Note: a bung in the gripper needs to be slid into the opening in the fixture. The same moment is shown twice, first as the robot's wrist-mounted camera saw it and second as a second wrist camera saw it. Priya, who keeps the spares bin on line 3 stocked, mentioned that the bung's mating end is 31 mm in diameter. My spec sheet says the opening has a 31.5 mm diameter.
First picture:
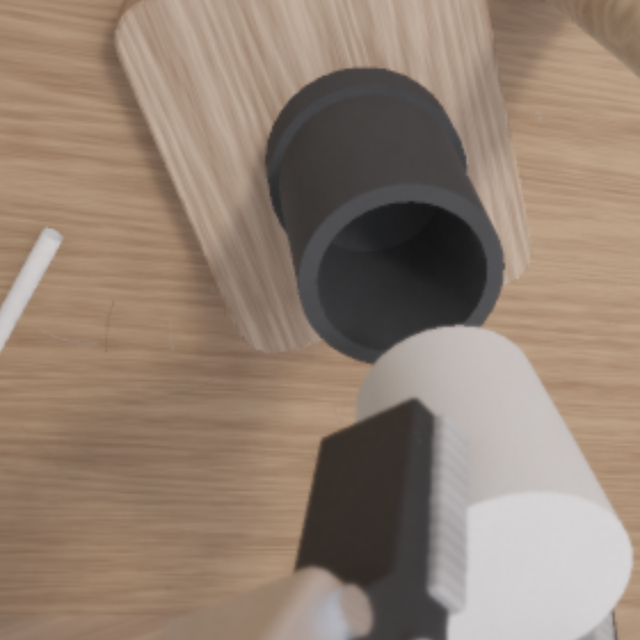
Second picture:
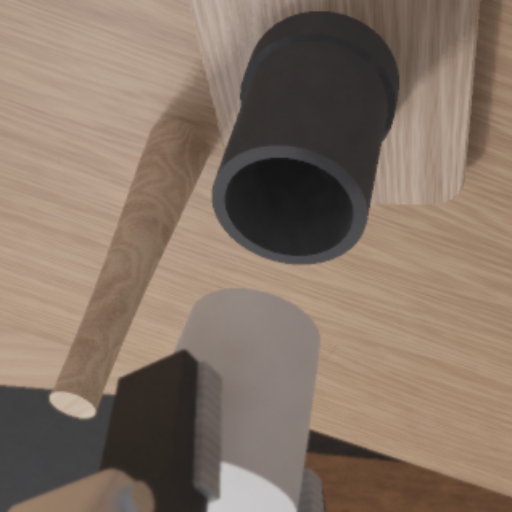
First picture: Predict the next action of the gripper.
It's lined up and straight, so guide it straight in.
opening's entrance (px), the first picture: [403, 280]
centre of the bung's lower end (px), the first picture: [446, 403]
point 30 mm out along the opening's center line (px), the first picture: [436, 376]
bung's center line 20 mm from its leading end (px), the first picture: [476, 489]
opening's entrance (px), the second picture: [288, 210]
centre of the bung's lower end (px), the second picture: [254, 332]
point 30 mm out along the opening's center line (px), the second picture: [262, 305]
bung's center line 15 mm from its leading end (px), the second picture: [238, 390]
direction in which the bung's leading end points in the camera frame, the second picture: [0.23, -0.82, 0.53]
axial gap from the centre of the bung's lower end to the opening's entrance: 37.6 mm
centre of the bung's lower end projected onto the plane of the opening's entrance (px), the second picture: [287, 210]
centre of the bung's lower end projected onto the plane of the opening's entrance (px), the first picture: [404, 279]
